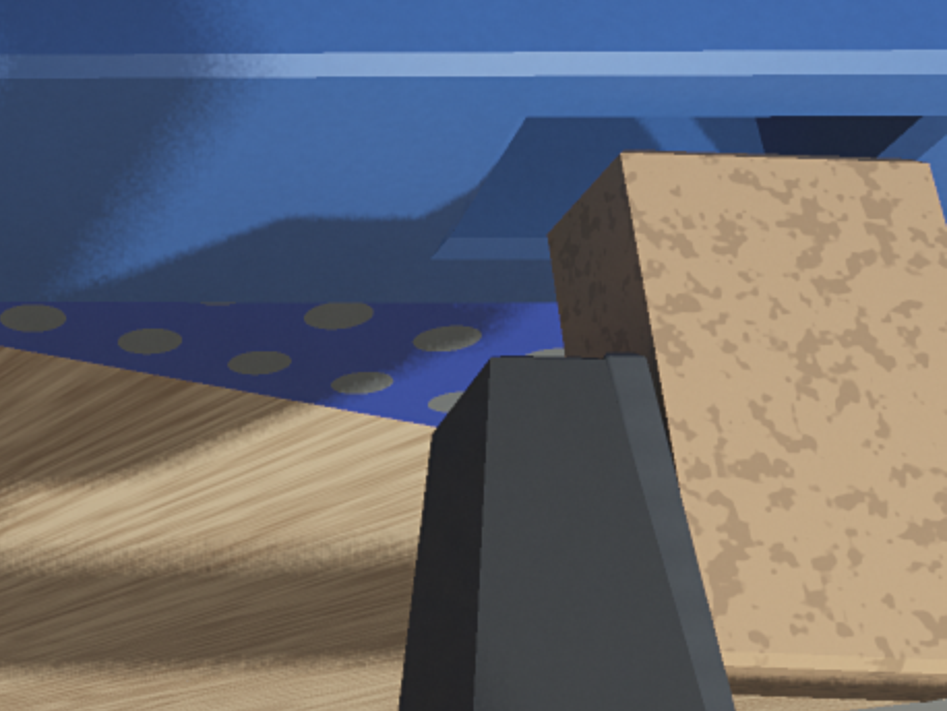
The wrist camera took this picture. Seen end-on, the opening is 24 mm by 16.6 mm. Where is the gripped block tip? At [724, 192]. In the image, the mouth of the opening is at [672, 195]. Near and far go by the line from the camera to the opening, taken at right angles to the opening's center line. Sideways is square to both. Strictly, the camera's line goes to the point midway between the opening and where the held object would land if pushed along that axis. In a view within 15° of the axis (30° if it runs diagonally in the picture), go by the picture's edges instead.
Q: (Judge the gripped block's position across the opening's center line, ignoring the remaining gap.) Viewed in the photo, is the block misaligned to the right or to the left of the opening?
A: Right

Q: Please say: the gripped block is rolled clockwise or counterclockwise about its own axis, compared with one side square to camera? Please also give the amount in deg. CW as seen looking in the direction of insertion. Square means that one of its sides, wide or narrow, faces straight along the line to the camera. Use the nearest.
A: Clockwise, 32.2 degrees

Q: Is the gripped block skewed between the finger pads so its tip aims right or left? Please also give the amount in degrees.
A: Right, 0.9 degrees
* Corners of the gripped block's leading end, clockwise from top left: [624, 149], [908, 158], [815, 230], [558, 222]
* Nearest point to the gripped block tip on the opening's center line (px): [678, 223]
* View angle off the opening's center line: 63.4 degrees

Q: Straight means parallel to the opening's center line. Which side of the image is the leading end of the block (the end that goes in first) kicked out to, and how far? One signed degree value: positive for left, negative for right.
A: -1.6°

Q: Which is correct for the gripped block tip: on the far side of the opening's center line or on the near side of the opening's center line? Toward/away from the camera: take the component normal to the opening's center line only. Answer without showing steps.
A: Near side
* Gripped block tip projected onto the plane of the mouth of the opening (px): [717, 162]
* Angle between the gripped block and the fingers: 6.0 degrees

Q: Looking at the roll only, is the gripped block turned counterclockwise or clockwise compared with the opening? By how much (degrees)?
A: Clockwise, 2.2 degrees
